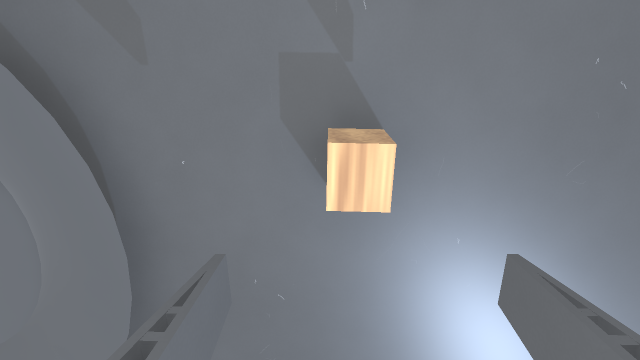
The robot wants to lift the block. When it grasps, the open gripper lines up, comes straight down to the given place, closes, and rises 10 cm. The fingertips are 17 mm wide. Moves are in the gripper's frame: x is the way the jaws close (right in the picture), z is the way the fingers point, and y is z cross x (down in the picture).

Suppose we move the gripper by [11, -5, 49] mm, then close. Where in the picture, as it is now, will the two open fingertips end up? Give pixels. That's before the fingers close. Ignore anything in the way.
[284, 201] and [472, 201]

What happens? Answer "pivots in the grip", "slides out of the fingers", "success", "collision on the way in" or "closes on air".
success

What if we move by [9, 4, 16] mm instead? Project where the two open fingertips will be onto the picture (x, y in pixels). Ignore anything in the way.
[268, 259] and [503, 259]

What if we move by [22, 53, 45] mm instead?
[312, 317] and [483, 318]

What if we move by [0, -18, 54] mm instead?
[260, 169] and [446, 167]

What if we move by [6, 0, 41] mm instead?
[271, 220] and [468, 219]

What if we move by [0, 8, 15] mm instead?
[243, 272] and [476, 273]

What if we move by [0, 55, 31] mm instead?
[261, 341] and [446, 343]

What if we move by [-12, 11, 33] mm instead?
[225, 252] and [426, 253]

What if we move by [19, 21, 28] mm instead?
[301, 281] and [507, 281]
